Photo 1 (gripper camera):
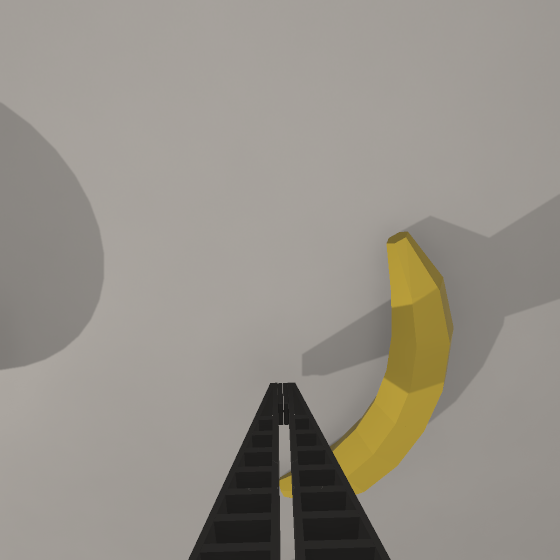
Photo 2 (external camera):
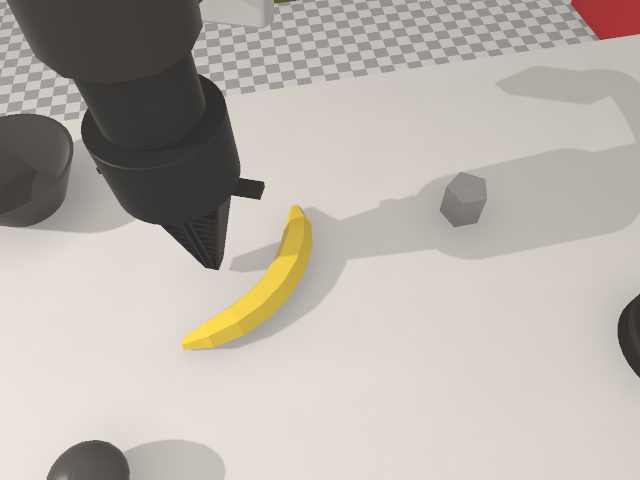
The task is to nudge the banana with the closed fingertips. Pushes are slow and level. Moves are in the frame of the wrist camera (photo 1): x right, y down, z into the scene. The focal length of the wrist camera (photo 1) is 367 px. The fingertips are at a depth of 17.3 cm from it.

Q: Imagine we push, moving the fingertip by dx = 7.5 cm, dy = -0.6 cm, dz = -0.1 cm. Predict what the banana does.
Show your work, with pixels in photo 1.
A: The push goes from (282, 393) to (444, 382).
In photo 1, it goes mostly right.
The center of mass is at (384, 403).
The push's line passes above the center of mass.
Pushing right, above the center of mass, turns it clockwise.
Answer: It slides, and turns clockwise by about 15° (seen from above).

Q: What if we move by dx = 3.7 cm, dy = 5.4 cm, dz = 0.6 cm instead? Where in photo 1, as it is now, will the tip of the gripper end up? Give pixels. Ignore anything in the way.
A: (358, 501)

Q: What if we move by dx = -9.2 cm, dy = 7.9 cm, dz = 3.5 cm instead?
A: (119, 513)
